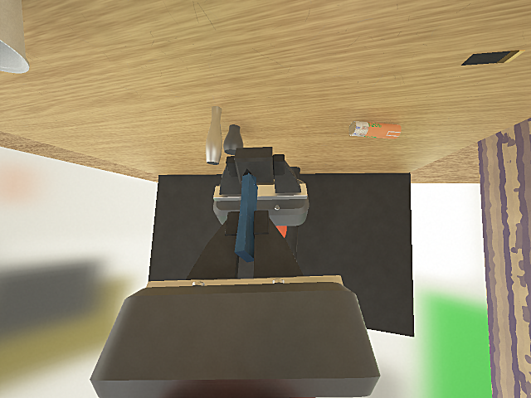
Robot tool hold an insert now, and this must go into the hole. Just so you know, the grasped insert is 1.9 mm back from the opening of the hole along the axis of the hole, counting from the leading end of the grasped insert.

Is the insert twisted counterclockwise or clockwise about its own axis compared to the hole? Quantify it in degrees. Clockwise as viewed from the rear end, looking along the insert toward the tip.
Hard to tell from this view: somewhere between 7° counterclockwise and 38° counterclockwise. A closer look or another angle would help.

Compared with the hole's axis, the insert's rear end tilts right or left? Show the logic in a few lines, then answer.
Tip at x=250, y=176
50 mm back along its center line: x=247, y=232
If it were straight, that would be at x=244, y=231
The difference has a component of 3.0 px right
At about 1.64 px/mm, that's 3.0 / 1.64 = 1.8 mm
Its rear end leans asin(1.8 / 50) = 2° that way, so its tip points left
Answer: Right

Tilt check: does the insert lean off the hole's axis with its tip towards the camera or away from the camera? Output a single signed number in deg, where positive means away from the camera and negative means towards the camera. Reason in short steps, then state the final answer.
Tip at x=250, y=176
50 mm back along its center line: x=247, y=232
If it were straight, that would be at x=244, y=231
The difference has a component of 0.7 px away from the camera
At about 0.87 px/mm, that's 0.7 / 0.87 = 0.8 mm
Its rear end leans asin(0.8 / 50) = 1° that way, so its tip points towards the camera
Answer: -1

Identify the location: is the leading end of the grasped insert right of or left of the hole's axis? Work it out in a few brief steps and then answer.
Tip at x=250, y=176, hole at x=247, y=174
Gap along the axis ≈ 1.9 mm
Pushed straight in, it lands at x=250, y=175
Its miss has a component of 3.2 px right
Scale that way ≈ 1.27 px/mm
Offset = 3.2 / 1.27 = 2.5 mm
Answer: Right

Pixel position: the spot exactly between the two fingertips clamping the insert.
x=248, y=214

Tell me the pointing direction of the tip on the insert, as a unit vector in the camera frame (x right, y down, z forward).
[-0.01, -0.76, 0.65]

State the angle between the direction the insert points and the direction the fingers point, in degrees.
0°

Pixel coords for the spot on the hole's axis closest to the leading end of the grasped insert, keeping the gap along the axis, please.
x=247, y=175

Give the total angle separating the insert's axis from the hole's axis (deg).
2°
